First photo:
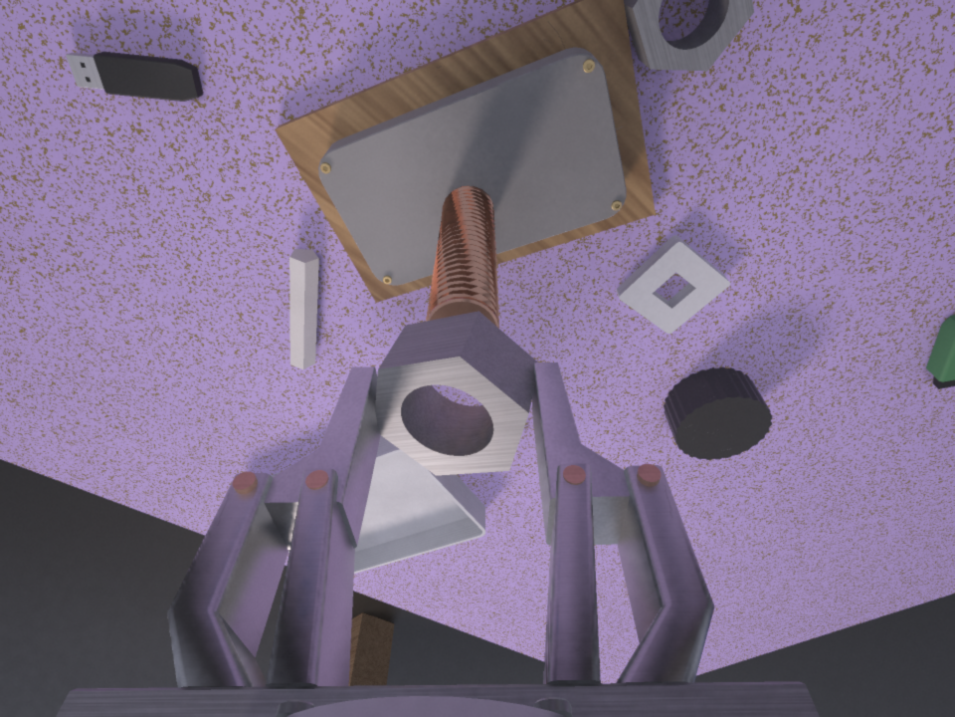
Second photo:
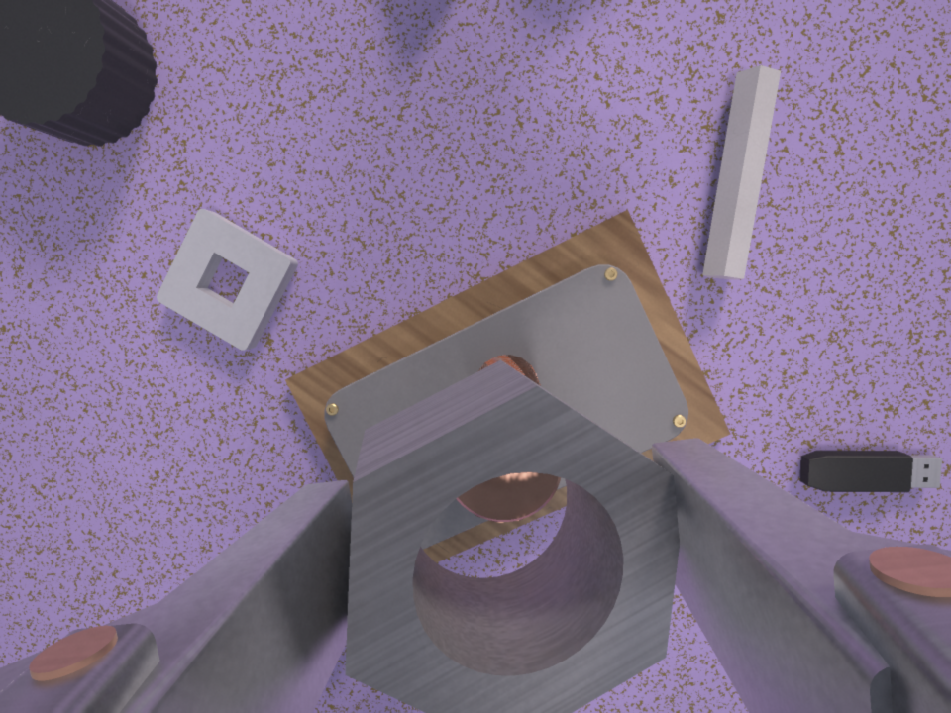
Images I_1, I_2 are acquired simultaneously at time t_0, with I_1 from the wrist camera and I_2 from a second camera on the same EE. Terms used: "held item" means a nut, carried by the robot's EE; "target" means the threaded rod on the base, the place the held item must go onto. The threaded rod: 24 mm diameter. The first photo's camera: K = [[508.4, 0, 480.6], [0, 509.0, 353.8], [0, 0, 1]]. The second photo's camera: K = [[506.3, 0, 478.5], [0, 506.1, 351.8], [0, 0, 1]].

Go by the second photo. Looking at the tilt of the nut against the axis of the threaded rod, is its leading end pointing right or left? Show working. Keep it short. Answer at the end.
Leading end at x=489, y=502
20 mm back along its center line: x=520, y=574
If it were straight, that would be at x=482, y=572
The difference has a component of 38.5 px right
At about 8.73 px/mm, that's 38.5 / 8.73 = 4.4 mm
Its tail end leans asin(4.4 / 20) = 13° that way, so its leading end points left
Answer: left

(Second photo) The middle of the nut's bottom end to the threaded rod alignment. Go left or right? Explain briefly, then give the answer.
Leading end at x=489, y=502, threaded rod at x=502, y=465
Gap along the axis ≈ 19.5 mm
Pushed straight on, it lands at x=494, y=461
Its miss has a component of 8.8 px left
Scale that way ≈ 5.21 px/mm
Offset = 8.8 / 5.21 = 1.7 mm
Answer: right

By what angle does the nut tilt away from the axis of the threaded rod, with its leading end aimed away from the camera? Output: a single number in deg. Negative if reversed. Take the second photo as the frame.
0

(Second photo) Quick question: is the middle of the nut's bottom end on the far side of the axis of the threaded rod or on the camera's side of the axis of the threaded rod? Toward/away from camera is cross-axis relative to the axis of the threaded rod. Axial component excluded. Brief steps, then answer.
The second photo: leading end at x=489, y=502, threaded rod at x=502, y=465
The first photo: leading end at x=465, y=373, threaded rod at x=462, y=330
Let g be the gap along the axis, d the offset away from the second photo's camera, and s the offset to the right in the second photo
s ≈ -1.7 mm
In the second photo it looks 5.6 mm out along the axis: 0.32 g + 0.95 d + 0.02 s = 5.6
In the first photo it looks 12.4 mm out along the axis: 0.6 g - 0.8 d - 0.09 s = 12.4
Solving: g = 19.5 mm, d = -0.7 mm
Answer: camera's side
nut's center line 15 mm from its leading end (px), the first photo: x=452, y=408
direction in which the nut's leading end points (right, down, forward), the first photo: [0.22, -0.58, 0.78]
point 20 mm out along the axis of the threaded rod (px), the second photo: x=500, y=508
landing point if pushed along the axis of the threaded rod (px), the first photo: x=467, y=332

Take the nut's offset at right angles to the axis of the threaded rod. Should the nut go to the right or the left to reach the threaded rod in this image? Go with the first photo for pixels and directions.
The left

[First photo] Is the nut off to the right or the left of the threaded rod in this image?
The right
